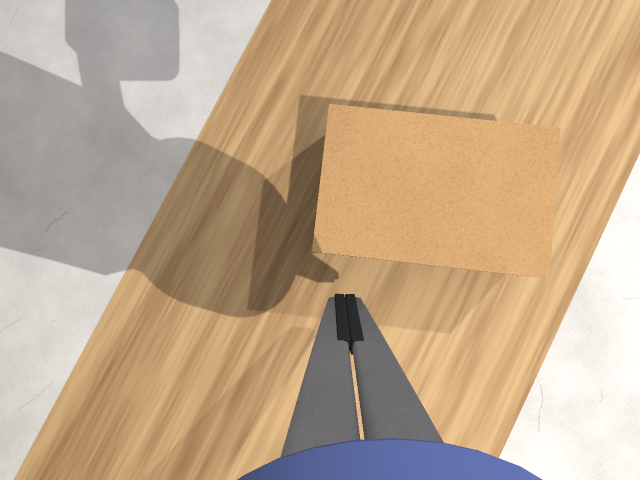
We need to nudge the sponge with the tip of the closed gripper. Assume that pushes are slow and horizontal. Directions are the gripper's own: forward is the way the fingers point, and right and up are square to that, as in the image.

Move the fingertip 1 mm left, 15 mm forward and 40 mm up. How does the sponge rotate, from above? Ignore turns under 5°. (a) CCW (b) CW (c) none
b
